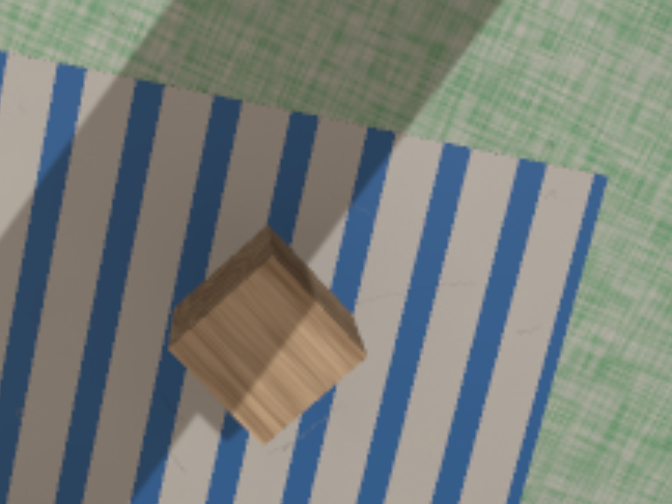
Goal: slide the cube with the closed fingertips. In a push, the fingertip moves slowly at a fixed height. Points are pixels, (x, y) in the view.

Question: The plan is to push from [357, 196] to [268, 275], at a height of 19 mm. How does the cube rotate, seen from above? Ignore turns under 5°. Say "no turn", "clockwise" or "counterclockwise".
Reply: counterclockwise
